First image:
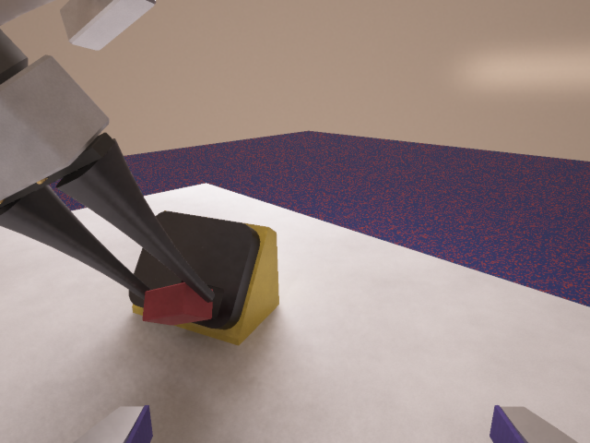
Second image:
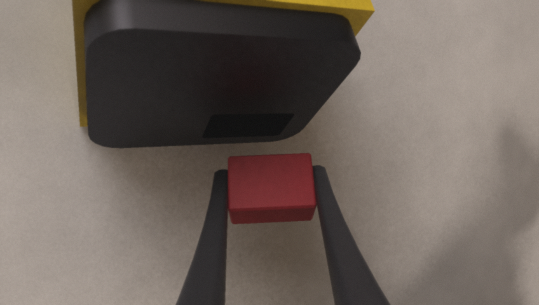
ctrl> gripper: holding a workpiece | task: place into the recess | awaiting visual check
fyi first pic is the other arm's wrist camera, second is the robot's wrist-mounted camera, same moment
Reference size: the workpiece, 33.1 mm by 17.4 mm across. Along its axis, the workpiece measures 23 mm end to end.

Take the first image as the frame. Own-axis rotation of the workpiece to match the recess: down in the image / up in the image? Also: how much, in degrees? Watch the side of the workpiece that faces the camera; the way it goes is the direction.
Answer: down, 19°
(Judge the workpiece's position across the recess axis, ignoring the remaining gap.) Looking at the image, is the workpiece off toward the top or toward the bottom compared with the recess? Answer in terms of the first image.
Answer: It's off toward the bottom of the image.
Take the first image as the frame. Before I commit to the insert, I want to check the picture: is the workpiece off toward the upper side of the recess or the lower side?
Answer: It's off toward the lower side in the picture.
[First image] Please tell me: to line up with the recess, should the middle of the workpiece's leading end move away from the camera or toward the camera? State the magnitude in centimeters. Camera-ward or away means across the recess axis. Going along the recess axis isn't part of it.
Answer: away, 0.78 cm
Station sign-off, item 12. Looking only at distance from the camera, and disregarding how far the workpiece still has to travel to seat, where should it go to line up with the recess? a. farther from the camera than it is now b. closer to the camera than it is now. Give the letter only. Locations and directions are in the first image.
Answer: a
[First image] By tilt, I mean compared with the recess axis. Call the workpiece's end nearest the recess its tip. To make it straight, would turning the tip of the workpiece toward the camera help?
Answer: No
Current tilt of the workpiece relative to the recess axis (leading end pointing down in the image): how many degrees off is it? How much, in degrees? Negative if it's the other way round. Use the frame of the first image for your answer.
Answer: +1
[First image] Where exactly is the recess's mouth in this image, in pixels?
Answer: (198, 298)
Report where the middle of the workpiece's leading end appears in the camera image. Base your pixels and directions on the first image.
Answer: (192, 307)
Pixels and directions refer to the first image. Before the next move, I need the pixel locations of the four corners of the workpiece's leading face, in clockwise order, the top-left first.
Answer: (174, 298), (212, 290), (211, 317), (172, 324)
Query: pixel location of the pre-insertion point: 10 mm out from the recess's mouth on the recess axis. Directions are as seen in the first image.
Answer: (189, 296)
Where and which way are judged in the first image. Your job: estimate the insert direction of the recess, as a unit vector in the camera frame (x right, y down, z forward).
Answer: [0.37, 0.30, 0.88]
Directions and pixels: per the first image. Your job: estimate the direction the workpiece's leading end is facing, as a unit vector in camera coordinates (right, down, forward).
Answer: [0.52, 0.32, 0.79]
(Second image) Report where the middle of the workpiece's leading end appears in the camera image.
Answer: (269, 163)
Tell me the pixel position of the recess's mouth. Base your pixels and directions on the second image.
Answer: (248, 125)
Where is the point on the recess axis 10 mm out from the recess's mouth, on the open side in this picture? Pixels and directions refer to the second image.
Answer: (253, 147)
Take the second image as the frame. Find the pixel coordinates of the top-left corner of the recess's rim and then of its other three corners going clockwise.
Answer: (211, 114), (295, 113), (278, 135), (201, 138)
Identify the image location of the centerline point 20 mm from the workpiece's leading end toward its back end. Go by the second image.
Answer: (271, 209)
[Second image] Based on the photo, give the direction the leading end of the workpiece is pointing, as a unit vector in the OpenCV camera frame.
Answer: [-0.05, -0.89, 0.45]
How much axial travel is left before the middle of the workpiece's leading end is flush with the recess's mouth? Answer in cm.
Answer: 1.44 cm
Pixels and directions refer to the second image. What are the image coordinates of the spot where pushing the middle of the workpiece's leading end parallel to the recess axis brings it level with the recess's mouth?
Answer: (262, 132)
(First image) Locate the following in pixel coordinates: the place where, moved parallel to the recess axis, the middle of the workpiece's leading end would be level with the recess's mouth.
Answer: (206, 310)
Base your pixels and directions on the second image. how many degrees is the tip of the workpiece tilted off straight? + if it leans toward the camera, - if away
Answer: -4°
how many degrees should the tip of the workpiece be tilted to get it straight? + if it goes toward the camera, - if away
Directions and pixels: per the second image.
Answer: +4°
